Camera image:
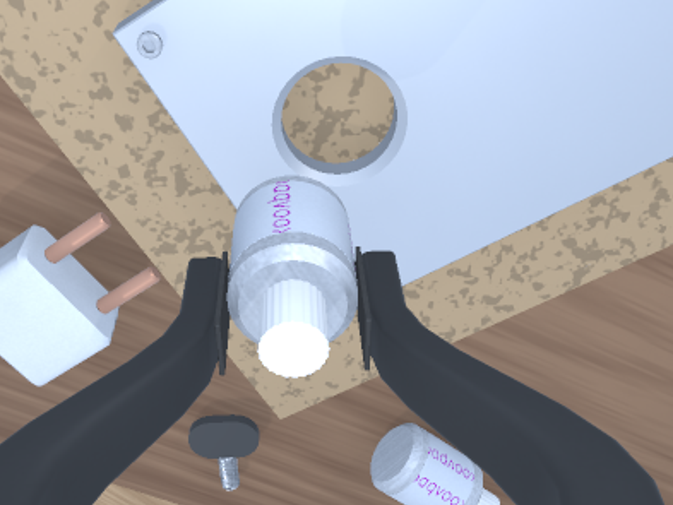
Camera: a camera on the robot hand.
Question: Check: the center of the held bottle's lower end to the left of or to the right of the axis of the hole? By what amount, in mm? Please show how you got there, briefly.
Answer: Leading end at (291, 223), hole at (339, 124)
Gap along the axis ≈ 24.0 mm
Pushed straight in, it lands at (290, 171)
Its miss has a component of 52.9 px left
Scale that way ≈ 4.57 px/mm
Offset = 52.9 / 4.57 = 11.6 mm
Final answer: Left, 11.6 mm

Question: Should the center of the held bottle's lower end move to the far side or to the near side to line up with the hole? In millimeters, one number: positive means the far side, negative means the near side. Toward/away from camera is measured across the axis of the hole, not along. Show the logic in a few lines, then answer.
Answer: Leading end at (291, 223), hole at (339, 124)
Gap along the axis ≈ 24.0 mm
Pushed straight in, it lands at (290, 171)
Its miss has a component of 41.7 px to the far side
Scale that way ≈ 4.28 px/mm
Offset = 41.7 / 4.28 = 9.7 mm
Final answer: -9.7

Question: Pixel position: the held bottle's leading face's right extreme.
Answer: (337, 218)

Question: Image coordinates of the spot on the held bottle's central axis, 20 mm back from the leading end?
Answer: (292, 277)

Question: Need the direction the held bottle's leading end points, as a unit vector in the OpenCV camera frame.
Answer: [0.00, -0.60, 0.80]

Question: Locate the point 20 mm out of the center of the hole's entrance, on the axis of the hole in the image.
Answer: (345, 164)

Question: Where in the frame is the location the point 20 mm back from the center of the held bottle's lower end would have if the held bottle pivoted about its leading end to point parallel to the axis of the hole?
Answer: (292, 277)
